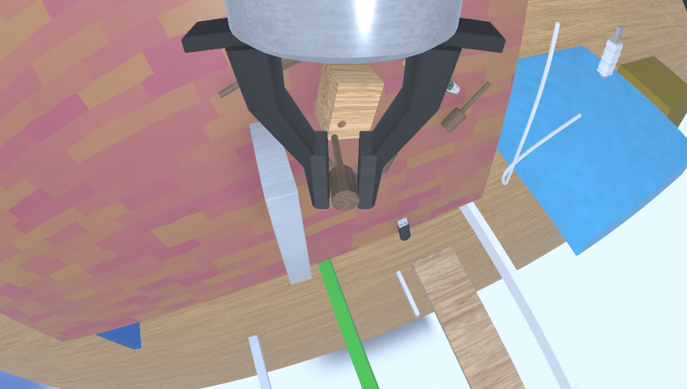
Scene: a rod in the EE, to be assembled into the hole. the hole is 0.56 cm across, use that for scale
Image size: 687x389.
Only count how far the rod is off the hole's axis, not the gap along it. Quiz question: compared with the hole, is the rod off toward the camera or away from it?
Toward it
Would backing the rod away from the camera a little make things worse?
No
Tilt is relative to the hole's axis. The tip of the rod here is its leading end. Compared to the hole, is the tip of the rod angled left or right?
Right.
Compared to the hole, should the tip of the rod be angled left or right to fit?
Left.
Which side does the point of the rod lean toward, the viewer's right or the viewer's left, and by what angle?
The viewer's right, 8°
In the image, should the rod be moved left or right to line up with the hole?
Right
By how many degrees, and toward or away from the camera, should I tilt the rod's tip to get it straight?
13 degrees, toward the camera.
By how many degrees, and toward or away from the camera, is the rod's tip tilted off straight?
13 degrees, away from the camera.
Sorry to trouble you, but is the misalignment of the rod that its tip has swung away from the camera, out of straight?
Yes
